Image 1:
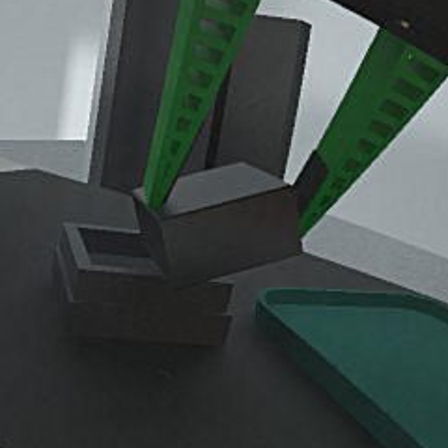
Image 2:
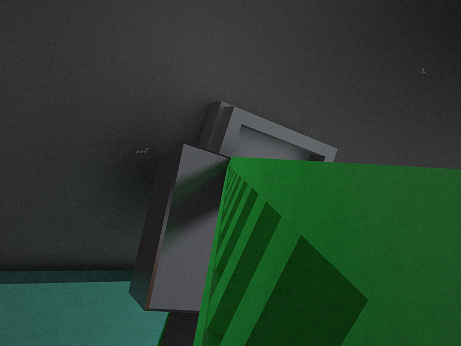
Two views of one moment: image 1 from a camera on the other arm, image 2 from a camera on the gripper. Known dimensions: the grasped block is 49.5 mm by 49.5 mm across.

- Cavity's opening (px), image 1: [141, 250]
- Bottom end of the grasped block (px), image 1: [218, 251]
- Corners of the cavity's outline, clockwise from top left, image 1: [77, 226], [181, 238], [215, 277], [91, 264]
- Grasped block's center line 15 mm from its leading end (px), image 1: [211, 214]
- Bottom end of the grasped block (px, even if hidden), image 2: [204, 231]
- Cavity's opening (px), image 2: [269, 191]
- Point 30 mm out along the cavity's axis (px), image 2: [307, 211]
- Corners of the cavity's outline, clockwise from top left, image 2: [241, 123], [325, 156], [292, 247], [205, 230]
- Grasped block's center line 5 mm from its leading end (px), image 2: [209, 232]
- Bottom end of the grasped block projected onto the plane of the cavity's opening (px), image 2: [196, 221]
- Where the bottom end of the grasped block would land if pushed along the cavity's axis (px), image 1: [211, 281]

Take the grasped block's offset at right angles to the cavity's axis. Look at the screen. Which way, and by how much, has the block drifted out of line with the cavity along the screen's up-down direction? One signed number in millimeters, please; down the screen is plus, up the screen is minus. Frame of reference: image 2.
+9.9 mm

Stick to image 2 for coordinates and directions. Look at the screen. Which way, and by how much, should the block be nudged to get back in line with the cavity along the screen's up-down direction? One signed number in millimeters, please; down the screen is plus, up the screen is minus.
-9.9 mm

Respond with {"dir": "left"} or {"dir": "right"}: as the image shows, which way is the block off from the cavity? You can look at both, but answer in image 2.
{"dir": "left"}

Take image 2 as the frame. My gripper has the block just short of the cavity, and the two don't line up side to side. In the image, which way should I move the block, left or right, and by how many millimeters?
Right, 36.7 mm

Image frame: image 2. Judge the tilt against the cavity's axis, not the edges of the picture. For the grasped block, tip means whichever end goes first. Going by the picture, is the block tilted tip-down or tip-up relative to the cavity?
tip-down

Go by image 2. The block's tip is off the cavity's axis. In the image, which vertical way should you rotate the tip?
Up

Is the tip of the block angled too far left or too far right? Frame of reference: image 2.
Too far left

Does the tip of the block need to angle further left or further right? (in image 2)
Further right

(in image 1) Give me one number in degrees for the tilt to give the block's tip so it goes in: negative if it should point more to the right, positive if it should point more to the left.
+21°
